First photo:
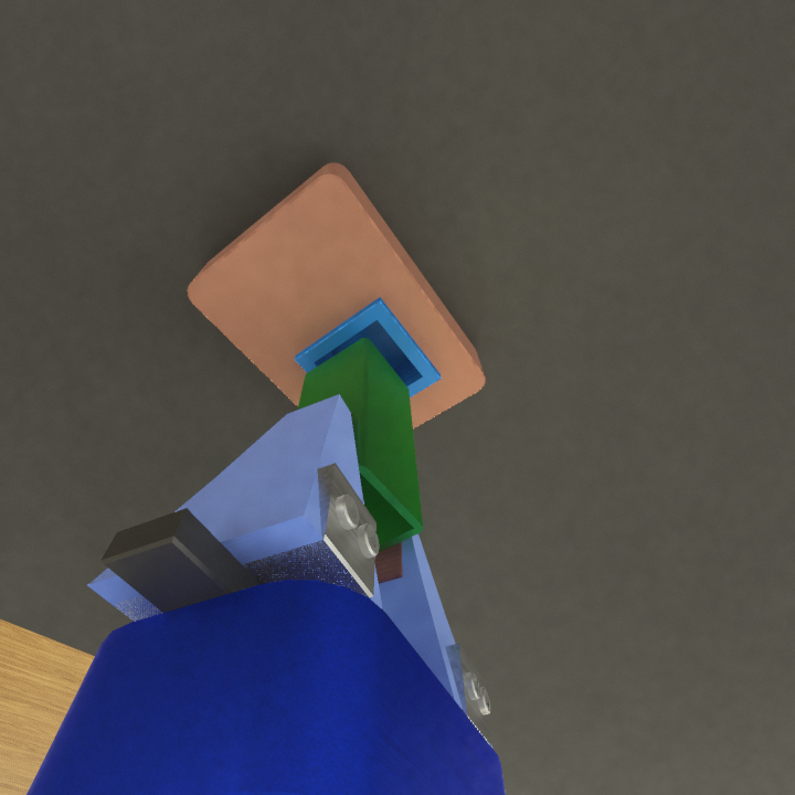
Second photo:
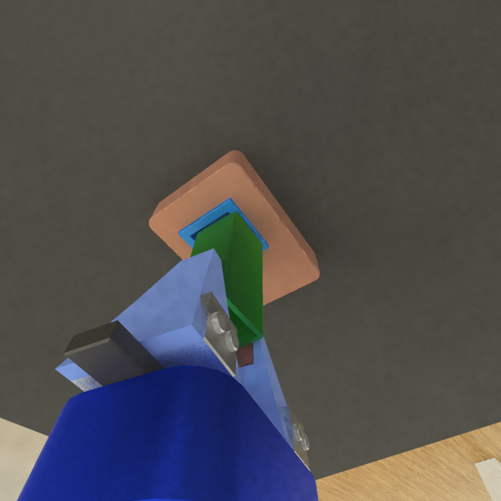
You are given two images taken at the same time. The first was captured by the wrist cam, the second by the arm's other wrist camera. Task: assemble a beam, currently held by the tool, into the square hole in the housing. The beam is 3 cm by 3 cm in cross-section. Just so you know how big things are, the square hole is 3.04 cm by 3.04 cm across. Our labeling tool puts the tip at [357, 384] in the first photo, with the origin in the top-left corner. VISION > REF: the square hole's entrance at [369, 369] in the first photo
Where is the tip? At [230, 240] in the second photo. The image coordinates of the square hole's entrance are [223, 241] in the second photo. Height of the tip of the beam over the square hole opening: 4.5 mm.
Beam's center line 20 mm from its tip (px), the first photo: [355, 414]
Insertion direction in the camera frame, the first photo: [-0.03, -0.56, 0.83]
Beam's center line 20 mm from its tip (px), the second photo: [227, 260]
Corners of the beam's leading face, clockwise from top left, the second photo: [195, 234], [236, 210], [264, 246], [225, 267]
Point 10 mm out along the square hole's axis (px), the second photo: [222, 250]
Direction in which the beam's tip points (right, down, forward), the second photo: [0.03, -0.58, 0.81]
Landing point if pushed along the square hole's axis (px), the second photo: [230, 236]
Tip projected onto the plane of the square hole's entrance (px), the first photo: [358, 378]
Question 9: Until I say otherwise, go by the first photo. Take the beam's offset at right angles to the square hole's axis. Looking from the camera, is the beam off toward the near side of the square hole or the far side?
Far side
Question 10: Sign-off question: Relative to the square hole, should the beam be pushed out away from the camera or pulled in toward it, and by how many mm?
In toward the camera, 4.0 mm
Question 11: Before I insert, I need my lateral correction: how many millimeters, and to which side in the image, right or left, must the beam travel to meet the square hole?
4.2 mm, right
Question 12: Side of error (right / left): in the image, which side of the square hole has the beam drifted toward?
Left
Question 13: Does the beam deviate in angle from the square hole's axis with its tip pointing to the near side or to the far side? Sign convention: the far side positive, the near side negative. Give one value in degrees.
0.2
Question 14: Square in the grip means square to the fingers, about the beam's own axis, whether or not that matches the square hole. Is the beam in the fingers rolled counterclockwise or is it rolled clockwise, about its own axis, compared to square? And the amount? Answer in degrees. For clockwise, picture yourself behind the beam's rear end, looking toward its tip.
9.9 degrees counterclockwise
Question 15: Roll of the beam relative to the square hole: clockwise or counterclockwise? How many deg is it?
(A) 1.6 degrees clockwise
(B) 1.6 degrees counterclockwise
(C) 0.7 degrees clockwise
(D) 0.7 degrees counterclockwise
A
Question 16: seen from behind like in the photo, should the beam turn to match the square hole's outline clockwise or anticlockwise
anticlockwise
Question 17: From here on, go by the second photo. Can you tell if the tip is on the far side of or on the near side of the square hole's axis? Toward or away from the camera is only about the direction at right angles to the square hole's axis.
Near side
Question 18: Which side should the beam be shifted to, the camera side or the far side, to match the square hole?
The far side, 4.4 mm.
